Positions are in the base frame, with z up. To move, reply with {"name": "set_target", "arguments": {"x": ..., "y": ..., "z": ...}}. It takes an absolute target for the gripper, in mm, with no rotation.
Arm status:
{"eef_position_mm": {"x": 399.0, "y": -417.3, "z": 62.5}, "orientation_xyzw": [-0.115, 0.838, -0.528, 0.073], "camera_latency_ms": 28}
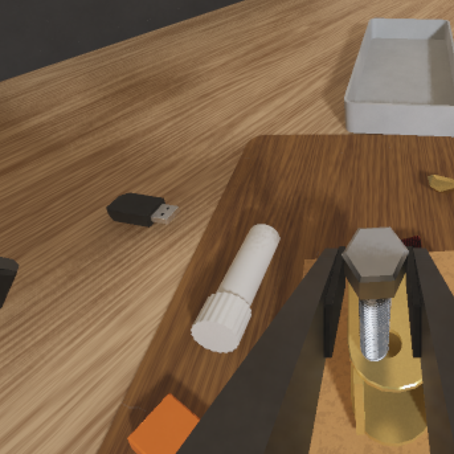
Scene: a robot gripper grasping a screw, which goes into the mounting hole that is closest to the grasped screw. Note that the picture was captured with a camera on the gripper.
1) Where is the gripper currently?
{"x": 399.0, "y": -417.3, "z": 62.5}
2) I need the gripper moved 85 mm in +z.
{"name": "set_target", "arguments": {"x": 399.0, "y": -417.3, "z": 147.5}}
